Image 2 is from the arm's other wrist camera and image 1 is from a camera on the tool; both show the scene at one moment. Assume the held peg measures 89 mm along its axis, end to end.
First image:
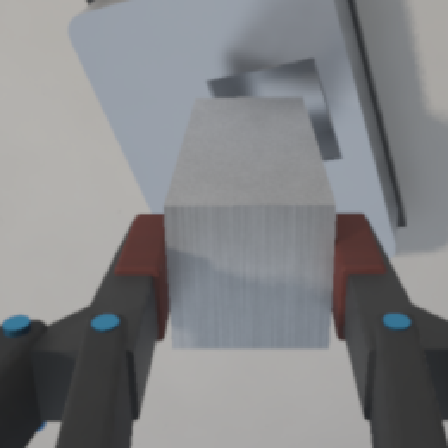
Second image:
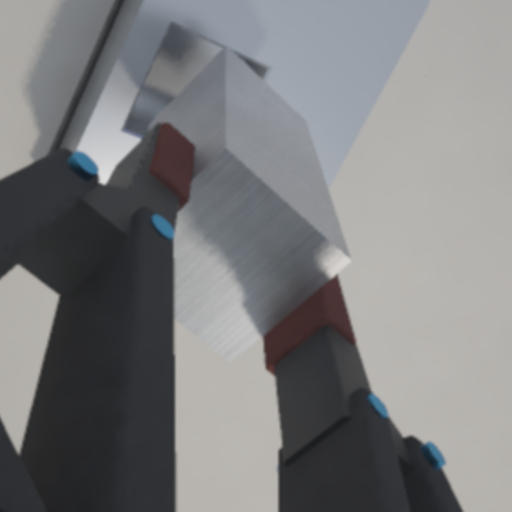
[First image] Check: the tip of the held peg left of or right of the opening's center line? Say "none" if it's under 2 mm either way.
left

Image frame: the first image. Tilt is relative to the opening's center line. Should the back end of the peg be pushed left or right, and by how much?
Left, 8°

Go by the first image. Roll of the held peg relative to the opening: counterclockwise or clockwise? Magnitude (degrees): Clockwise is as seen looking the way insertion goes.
clockwise, 16 degrees

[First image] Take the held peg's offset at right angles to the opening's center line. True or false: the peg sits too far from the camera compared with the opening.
True

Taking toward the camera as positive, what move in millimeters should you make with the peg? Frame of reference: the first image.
3.1 mm

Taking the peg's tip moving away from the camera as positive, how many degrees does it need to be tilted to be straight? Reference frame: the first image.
-16°
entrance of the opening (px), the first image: (274, 120)
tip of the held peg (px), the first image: (249, 148)
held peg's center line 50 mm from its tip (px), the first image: (249, 207)
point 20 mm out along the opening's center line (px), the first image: (263, 147)
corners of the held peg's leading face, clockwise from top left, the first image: (195, 98), (302, 97), (300, 196), (199, 196)
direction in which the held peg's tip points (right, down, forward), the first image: [0.01, -0.38, 0.92]
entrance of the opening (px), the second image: (197, 99)
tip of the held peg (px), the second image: (227, 122)
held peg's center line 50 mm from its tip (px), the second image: (227, 185)
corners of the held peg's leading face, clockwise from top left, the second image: (226, 44), (306, 120), (229, 193), (149, 123)
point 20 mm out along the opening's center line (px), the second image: (214, 116)
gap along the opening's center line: 19.2 mm
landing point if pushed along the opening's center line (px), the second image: (210, 105)
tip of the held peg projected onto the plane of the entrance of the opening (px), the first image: (260, 122)
